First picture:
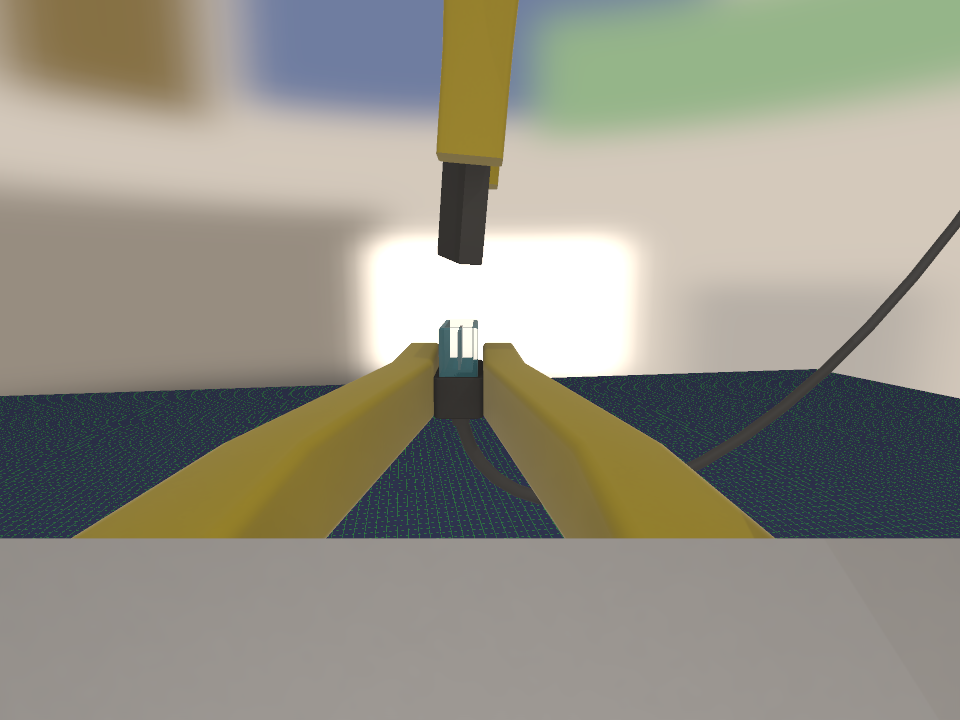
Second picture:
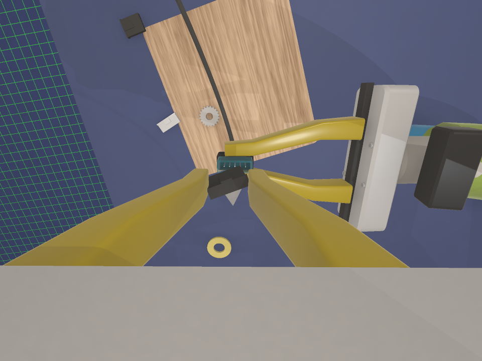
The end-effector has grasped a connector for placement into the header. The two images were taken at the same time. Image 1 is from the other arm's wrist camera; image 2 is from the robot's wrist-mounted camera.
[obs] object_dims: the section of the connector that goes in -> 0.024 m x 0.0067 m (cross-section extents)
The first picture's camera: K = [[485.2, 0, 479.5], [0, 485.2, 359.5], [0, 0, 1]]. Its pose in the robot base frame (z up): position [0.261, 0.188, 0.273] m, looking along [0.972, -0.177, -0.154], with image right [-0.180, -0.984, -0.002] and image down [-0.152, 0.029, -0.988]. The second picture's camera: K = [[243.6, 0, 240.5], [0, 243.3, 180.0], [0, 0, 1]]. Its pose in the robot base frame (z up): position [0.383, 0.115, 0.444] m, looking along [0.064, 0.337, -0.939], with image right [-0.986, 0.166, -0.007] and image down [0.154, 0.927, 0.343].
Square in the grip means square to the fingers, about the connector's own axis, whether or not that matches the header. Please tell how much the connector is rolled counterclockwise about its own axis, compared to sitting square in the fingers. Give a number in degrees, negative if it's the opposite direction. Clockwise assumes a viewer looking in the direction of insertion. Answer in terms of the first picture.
19
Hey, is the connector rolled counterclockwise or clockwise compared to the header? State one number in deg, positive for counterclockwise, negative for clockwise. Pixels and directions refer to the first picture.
19
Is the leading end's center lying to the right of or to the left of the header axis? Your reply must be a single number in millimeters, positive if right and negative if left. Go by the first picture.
-0.4
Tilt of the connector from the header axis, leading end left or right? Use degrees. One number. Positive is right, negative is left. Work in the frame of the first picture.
-5
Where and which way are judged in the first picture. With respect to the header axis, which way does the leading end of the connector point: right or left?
Left
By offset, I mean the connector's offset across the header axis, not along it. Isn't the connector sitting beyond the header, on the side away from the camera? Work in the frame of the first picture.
Yes
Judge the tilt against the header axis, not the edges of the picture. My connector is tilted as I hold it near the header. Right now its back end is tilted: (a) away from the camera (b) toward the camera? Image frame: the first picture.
b
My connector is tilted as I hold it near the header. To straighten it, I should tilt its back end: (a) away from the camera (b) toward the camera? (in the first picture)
a
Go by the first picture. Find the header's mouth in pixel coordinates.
[460, 323]
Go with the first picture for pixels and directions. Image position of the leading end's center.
[458, 259]
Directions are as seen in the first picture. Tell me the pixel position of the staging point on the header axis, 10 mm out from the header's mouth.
[459, 288]
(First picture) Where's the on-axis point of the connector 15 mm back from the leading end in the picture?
[461, 206]
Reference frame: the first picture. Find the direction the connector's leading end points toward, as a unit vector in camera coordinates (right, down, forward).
[-0.09, 0.95, 0.28]
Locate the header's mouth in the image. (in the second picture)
[234, 167]
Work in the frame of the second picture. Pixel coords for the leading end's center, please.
[225, 175]
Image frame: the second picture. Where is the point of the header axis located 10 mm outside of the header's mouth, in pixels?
[234, 171]
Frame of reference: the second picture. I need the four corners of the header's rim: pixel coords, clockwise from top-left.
[218, 162], [250, 162], [250, 171], [219, 171]
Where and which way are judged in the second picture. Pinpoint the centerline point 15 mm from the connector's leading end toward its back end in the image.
[226, 180]
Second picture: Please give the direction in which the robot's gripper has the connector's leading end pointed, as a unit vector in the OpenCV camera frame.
[-0.13, -0.26, 0.96]
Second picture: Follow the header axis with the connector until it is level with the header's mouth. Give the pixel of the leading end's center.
[226, 167]
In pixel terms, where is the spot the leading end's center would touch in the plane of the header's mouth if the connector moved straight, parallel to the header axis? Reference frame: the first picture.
[458, 321]
